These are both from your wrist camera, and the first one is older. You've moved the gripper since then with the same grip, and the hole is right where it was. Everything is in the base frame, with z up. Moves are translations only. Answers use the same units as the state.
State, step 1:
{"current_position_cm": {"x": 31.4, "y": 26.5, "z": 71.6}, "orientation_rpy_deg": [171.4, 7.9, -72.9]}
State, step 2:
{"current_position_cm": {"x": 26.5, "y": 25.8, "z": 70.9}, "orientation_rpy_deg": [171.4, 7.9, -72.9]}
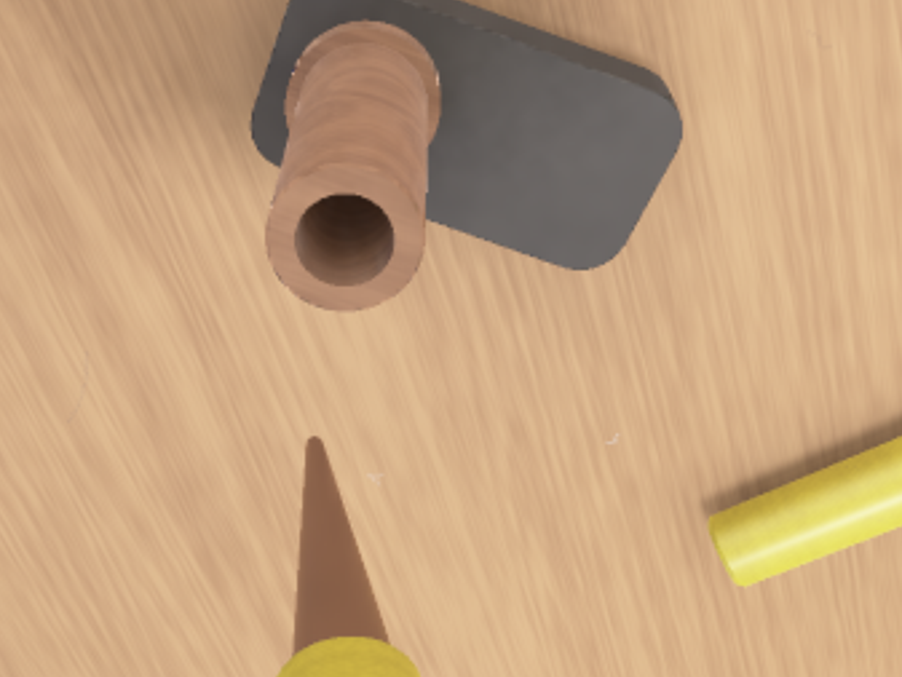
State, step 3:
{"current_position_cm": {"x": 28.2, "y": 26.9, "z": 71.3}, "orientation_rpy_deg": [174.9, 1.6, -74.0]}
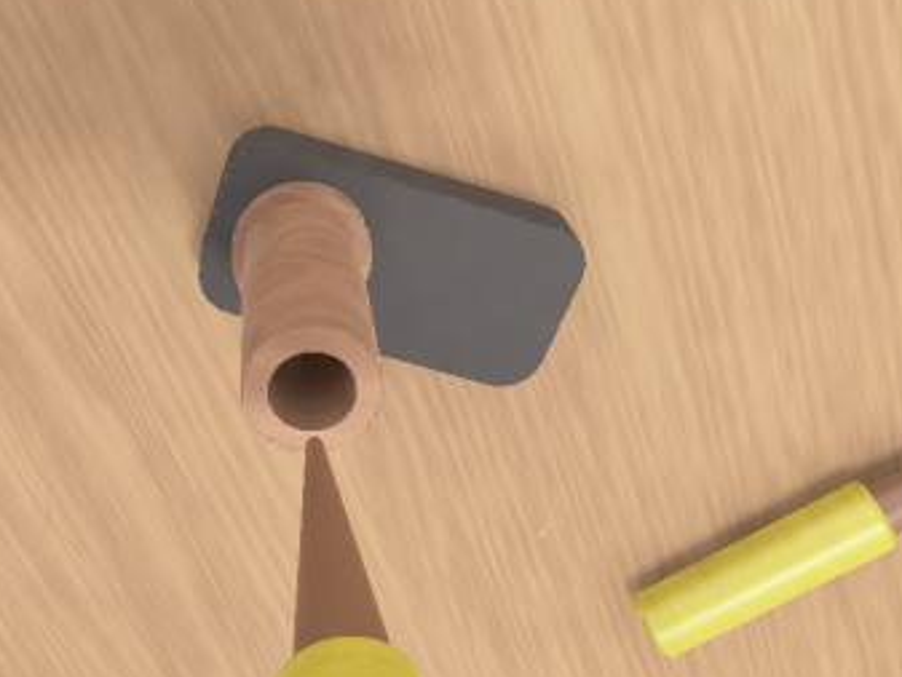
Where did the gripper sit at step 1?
{"x": 31.4, "y": 26.5, "z": 71.6}

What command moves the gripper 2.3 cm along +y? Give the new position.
{"x": 28.2, "y": 29.2, "z": 71.3}

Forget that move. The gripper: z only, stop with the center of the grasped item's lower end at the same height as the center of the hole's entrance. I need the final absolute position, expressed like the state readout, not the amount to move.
{"x": 28.2, "y": 26.9, "z": 70.2}
